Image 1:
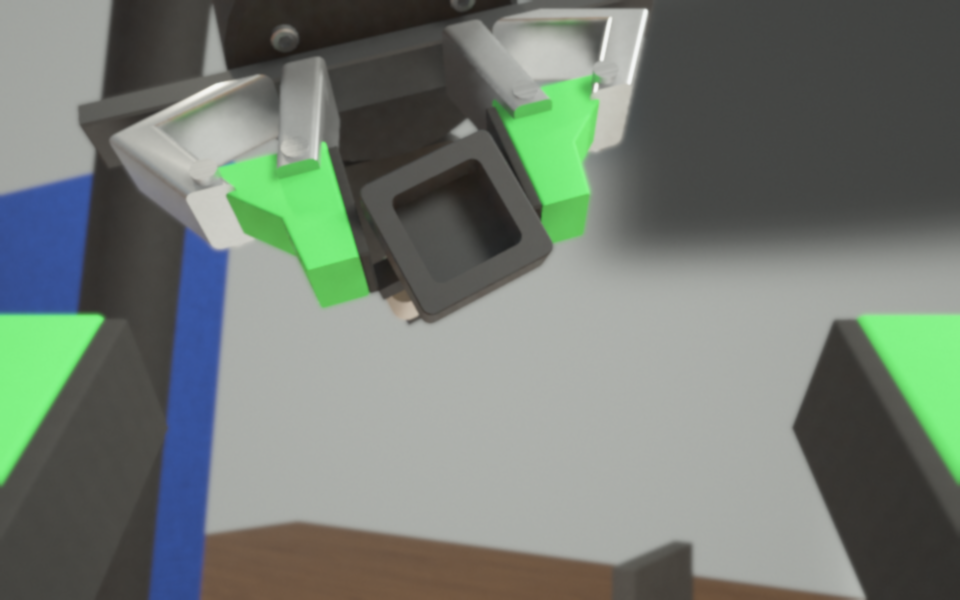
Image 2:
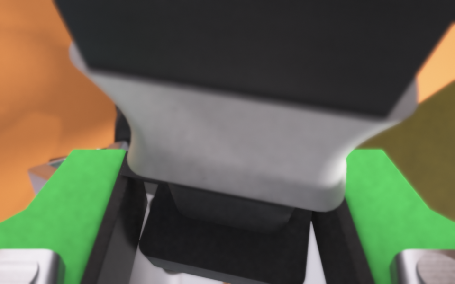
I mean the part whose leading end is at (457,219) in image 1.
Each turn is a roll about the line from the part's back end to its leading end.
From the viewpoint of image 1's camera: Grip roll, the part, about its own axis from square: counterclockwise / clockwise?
Counterclockwise

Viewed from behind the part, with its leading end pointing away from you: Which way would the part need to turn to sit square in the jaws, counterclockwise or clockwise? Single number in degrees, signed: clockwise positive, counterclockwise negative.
-12

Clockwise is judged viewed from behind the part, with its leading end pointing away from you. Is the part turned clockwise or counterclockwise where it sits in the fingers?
Clockwise

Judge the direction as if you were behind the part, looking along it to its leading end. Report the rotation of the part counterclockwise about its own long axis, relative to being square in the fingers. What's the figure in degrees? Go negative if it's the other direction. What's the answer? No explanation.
-12
